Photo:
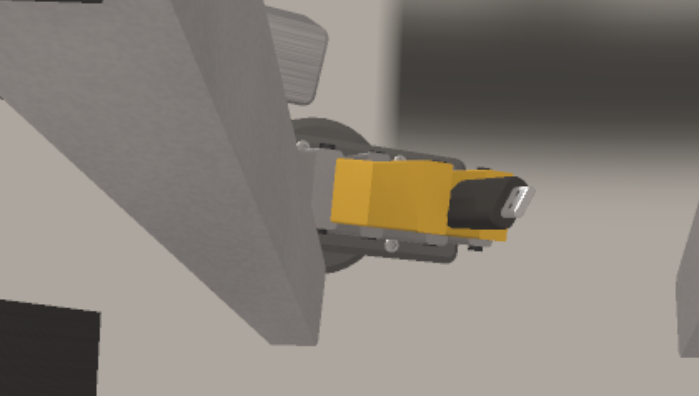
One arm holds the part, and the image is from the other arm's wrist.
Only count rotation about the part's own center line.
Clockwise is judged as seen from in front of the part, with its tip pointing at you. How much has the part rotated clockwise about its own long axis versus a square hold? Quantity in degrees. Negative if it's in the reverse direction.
26
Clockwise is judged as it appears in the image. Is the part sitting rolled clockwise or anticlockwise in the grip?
Clockwise
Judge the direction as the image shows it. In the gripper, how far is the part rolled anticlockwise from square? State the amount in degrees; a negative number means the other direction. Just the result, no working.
-26
